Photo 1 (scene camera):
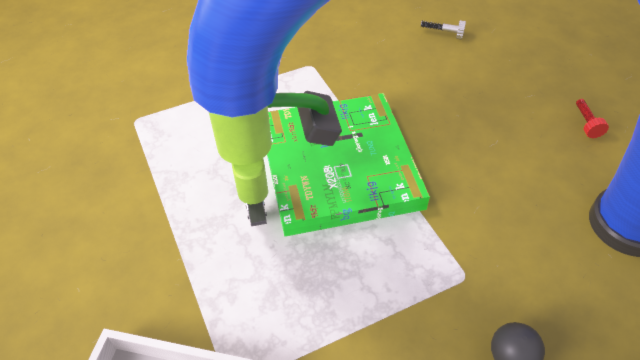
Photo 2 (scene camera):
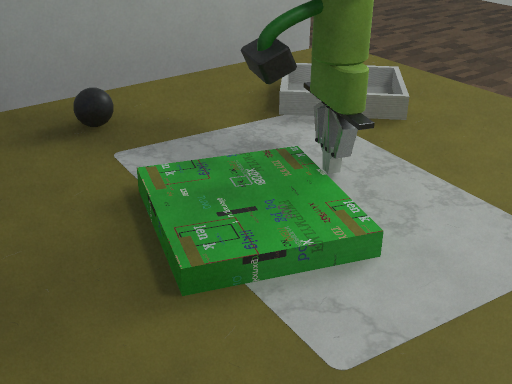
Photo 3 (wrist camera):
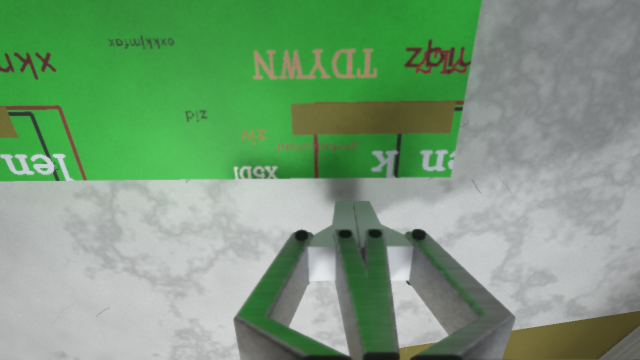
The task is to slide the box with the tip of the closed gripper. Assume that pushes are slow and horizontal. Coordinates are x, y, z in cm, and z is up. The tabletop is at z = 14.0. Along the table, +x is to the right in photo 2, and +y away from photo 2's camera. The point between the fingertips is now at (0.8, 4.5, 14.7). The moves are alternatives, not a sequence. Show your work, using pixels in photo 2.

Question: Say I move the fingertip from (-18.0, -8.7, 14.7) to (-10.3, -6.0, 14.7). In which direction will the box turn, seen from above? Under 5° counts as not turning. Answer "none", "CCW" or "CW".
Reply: Center of mass: (249, 208)
Path: (137, 232) to (224, 217)
Looking along the push, its line passes 0.1 cm left of the center of mass.
That leaves almost no lever to turn it.
Answer: none

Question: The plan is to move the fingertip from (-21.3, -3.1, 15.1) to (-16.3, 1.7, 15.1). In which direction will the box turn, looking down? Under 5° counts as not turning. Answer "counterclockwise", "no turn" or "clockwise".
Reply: Center of mass: (249, 208)
Path: (112, 198) to (170, 176)
Looking along the push, its line passes 10.8 cm left of the center of mass.
Pushing on the left turns it clockwise.
Answer: clockwise

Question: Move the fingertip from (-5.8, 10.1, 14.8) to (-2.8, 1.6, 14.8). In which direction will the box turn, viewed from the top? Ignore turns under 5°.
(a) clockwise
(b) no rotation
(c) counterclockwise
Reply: Center of mass: (249, 208)
Path: (269, 147) to (299, 181)
Looking along the push, its line passes 7.2 cm left of the center of mass.
Pushing on the left turns it clockwise.
Answer: a
